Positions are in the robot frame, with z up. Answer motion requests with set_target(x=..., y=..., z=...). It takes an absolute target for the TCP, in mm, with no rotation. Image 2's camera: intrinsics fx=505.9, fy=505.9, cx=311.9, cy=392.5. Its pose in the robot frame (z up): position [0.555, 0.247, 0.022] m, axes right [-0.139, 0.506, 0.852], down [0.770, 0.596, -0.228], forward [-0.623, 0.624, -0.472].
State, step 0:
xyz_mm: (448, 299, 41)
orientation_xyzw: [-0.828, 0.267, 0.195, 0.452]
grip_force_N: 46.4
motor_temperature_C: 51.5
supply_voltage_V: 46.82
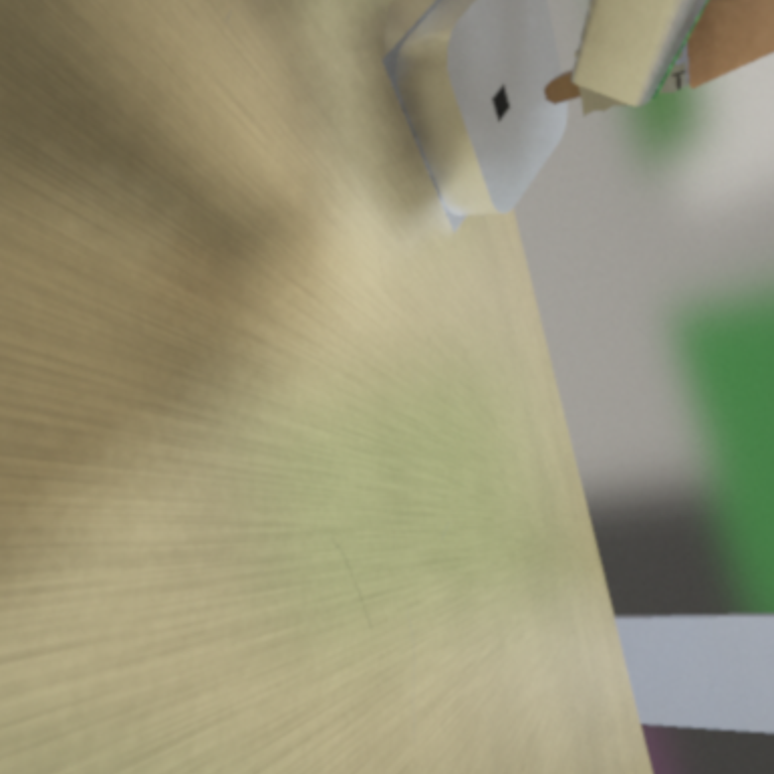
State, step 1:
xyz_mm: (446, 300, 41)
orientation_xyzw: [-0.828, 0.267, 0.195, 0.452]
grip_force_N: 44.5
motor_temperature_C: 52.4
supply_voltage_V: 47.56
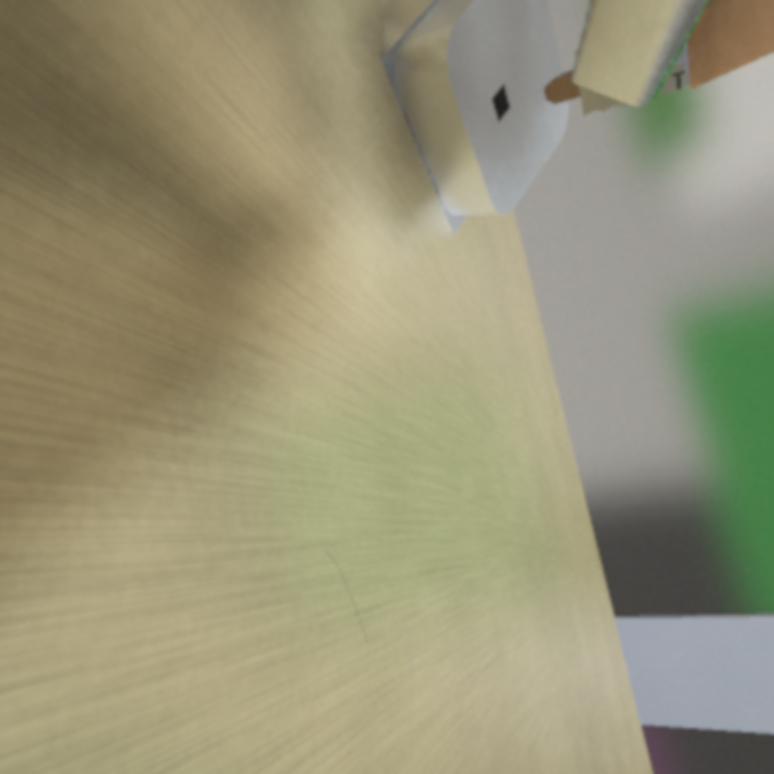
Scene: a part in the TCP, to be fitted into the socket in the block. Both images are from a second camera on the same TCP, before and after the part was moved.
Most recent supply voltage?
47.56 V

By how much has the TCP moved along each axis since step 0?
(-2, 1, 0)

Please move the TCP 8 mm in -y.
set_target(x=446, y=292, z=41)

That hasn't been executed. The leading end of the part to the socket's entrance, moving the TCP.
set_target(x=440, y=300, z=32)
